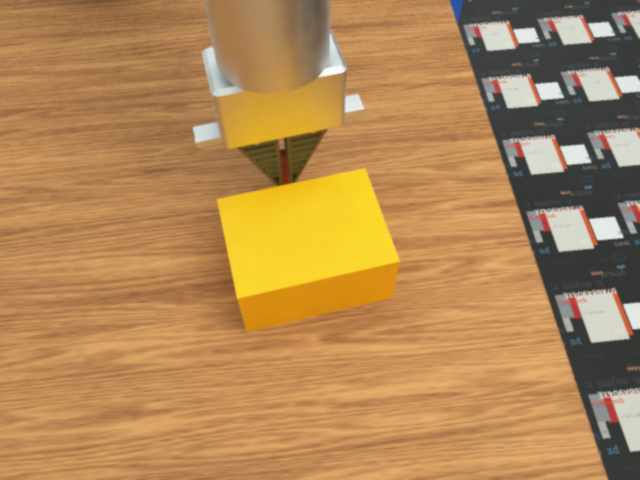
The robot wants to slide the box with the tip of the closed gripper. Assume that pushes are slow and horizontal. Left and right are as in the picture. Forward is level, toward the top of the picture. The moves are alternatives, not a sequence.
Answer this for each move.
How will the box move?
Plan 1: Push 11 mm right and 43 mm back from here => It slides along with almost no turn.
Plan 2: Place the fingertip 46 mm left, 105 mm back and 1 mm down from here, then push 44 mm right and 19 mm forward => It slides, and turns counterclockwise by about 15° (seen from above).
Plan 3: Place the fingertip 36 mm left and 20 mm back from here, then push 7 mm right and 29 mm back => It slides, and turns counterclockwise by about 10° (seen from above).
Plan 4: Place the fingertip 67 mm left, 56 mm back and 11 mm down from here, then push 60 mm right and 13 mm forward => It slides, and turns clockwise by about 25° (seen from above).
